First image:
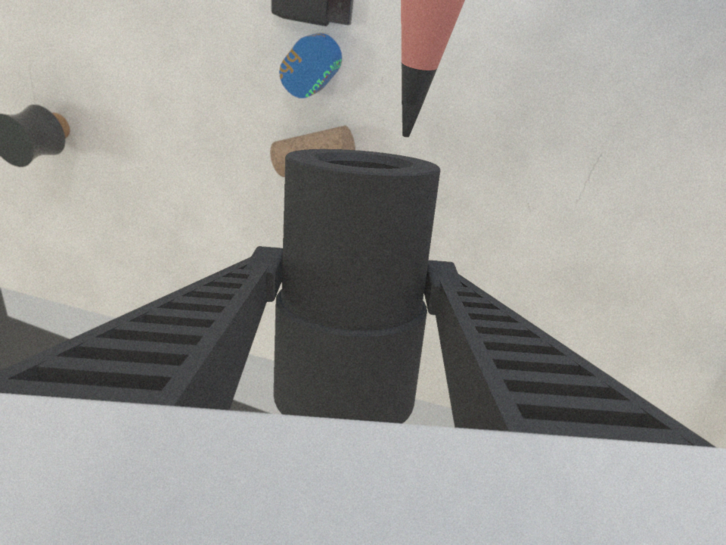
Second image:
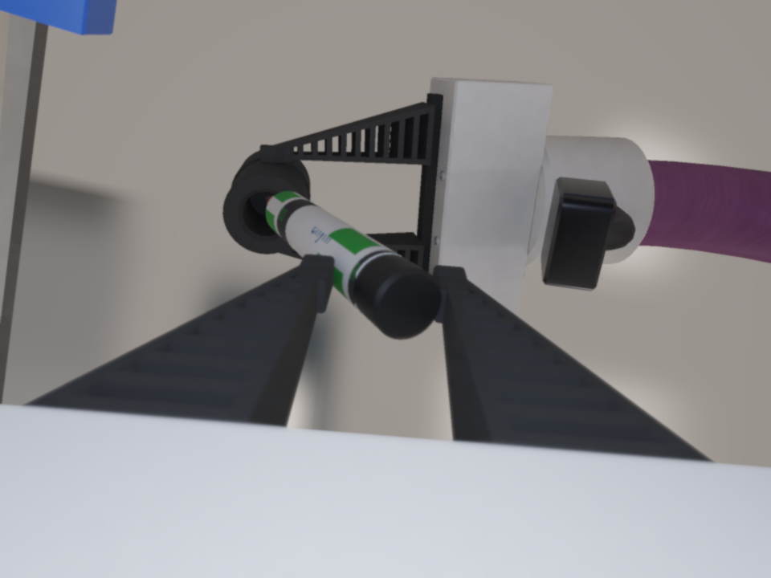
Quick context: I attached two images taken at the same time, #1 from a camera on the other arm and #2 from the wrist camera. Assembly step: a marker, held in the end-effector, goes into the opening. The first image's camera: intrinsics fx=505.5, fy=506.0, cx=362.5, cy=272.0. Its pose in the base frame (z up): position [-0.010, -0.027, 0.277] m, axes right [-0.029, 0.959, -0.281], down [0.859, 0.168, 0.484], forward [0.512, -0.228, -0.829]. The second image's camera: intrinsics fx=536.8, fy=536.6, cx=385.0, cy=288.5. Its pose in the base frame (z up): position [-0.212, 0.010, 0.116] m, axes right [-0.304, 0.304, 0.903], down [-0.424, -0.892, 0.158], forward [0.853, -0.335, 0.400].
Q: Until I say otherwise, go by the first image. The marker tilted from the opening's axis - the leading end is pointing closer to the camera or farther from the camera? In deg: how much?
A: farther, 17°
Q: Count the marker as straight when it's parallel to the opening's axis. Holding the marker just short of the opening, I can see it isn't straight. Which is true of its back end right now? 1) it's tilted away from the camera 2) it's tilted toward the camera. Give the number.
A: 2
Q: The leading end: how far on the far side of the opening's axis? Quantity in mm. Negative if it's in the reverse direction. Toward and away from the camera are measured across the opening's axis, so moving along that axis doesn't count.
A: -1.6
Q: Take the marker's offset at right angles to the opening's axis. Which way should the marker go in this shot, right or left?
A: It should go left.
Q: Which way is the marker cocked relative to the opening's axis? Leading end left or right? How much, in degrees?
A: left, 4°
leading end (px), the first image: (405, 135)
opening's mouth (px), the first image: (363, 159)
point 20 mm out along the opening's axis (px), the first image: (370, 73)
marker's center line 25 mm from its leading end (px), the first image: (427, 22)
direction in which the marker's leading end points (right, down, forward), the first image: [-0.13, 0.79, 0.60]
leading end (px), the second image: (267, 198)
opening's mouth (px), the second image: (265, 215)
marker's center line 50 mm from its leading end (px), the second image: (299, 221)
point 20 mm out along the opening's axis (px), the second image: (261, 227)
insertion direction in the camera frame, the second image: [-0.13, -0.39, 0.91]
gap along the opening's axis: 6.7 mm
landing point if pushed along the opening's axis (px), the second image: (268, 194)
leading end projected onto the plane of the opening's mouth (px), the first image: (402, 164)
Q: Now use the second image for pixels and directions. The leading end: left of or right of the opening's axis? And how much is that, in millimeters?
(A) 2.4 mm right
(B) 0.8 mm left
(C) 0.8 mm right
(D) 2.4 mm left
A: A
